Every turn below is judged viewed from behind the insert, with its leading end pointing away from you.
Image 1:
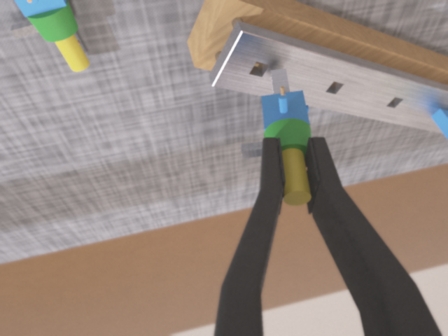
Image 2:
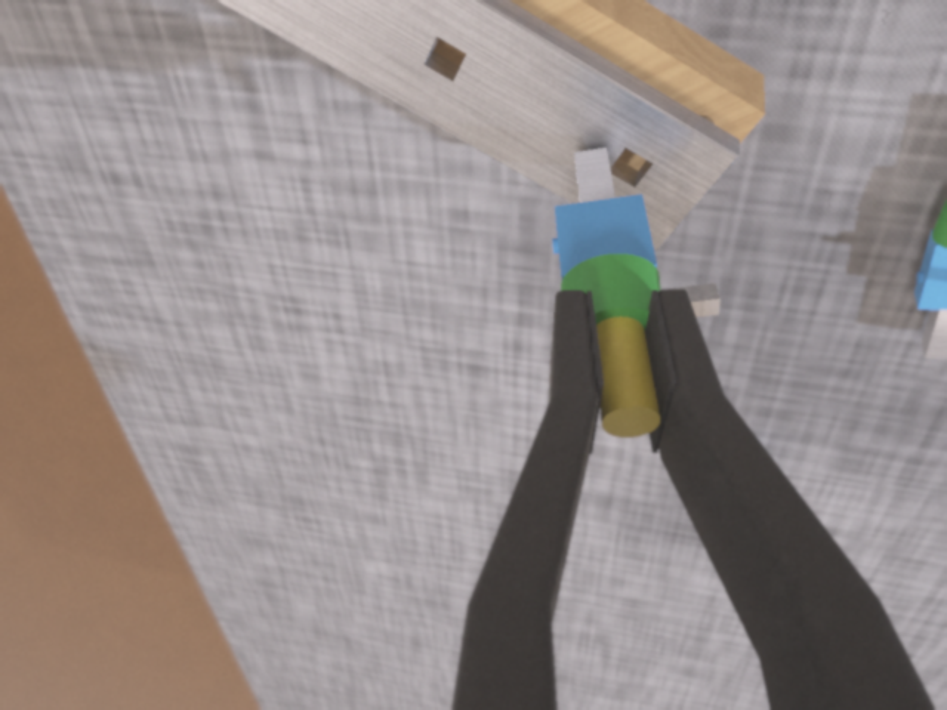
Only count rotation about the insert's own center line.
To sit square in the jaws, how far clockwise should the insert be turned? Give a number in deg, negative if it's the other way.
9

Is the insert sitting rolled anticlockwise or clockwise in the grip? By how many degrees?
anticlockwise, 9°
